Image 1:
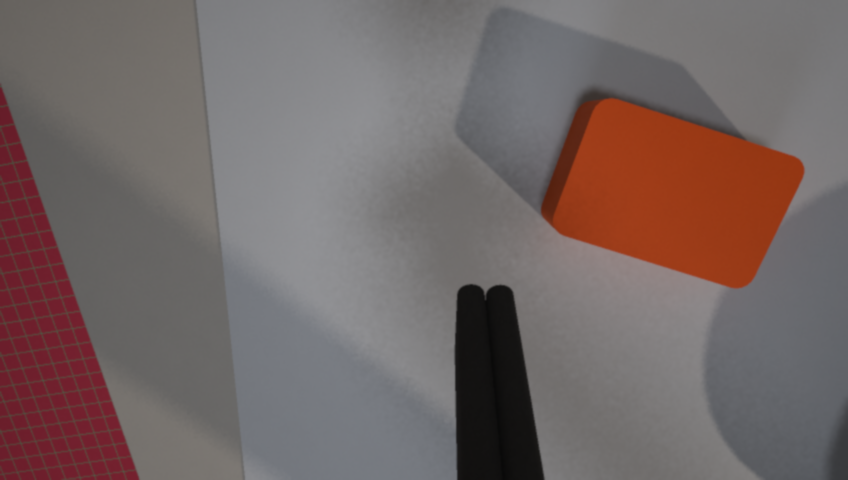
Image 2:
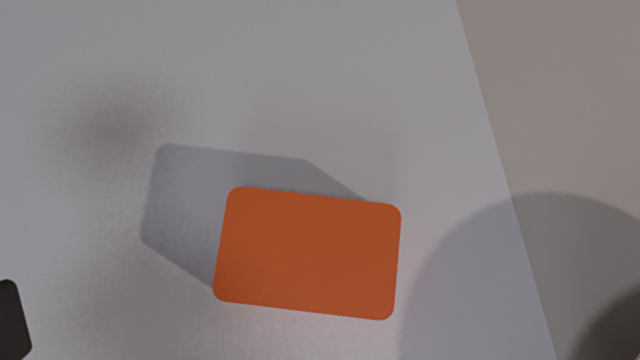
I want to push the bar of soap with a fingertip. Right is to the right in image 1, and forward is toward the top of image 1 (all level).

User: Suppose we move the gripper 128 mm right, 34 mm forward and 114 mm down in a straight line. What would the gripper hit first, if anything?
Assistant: The bar of soap
